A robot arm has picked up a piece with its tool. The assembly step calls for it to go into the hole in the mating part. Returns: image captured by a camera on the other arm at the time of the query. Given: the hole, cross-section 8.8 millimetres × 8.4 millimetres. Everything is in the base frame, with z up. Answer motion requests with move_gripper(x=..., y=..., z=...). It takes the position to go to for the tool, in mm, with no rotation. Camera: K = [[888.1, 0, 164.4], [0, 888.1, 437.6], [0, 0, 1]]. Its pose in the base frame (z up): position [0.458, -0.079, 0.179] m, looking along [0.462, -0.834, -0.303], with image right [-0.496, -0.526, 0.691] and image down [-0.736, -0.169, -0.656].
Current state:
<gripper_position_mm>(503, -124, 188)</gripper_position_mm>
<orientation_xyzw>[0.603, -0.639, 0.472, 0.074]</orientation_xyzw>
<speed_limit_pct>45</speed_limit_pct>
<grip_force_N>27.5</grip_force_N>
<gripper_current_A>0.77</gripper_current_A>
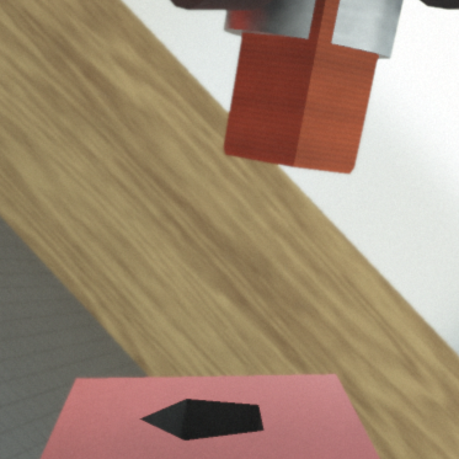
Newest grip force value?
27.5 N
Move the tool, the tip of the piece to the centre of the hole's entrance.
move_gripper(x=497, y=-129, z=173)
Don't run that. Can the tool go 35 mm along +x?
move_gripper(x=538, y=-124, z=188)
